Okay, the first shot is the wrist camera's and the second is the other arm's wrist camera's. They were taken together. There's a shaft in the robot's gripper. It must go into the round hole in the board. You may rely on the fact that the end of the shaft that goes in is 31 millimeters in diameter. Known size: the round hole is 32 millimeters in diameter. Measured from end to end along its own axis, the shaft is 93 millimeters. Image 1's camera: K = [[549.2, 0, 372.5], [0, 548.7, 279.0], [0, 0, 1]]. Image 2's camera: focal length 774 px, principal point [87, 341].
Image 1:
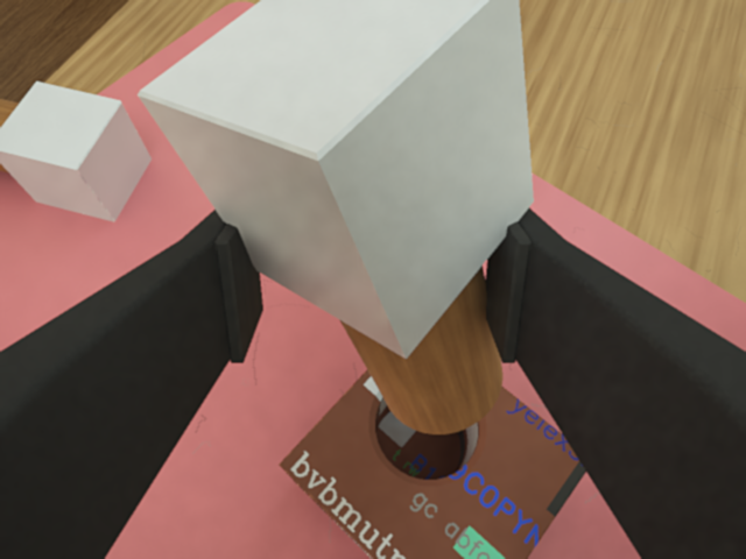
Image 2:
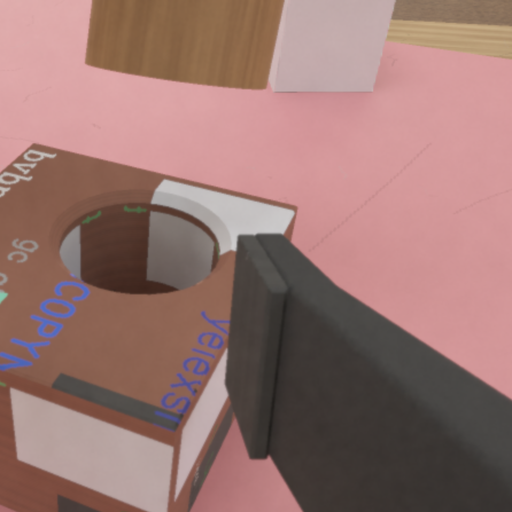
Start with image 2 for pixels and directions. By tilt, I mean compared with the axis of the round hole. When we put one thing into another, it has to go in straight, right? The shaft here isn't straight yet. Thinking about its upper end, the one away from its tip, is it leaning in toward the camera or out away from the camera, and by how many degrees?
Out away from the camera, 19.9 degrees.

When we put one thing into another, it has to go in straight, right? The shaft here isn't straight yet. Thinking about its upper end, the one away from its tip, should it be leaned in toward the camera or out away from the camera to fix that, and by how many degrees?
In toward the camera, 19.9 degrees.

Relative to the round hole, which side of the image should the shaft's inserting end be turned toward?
Right

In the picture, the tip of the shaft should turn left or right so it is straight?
right

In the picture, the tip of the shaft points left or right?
left

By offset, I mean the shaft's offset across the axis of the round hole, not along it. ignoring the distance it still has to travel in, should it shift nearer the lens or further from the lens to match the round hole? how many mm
nearer the lens, 1 mm

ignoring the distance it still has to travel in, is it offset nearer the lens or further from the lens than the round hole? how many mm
further from the lens, 1 mm

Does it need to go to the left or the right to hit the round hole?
left

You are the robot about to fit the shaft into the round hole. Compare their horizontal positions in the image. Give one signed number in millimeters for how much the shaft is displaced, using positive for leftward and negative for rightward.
-5 mm
